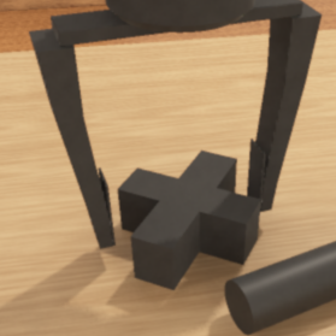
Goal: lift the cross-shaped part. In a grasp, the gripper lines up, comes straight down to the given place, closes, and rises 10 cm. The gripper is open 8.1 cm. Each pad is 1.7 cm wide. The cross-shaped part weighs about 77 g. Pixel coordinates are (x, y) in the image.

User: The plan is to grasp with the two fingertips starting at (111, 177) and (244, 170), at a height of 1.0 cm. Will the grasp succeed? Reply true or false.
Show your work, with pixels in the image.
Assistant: Way in: clear.
The fingers overlap it by 1.8 cm from their tips.
They meet a corner or a slope.
That's too steep for friction to hold.
Answer: false
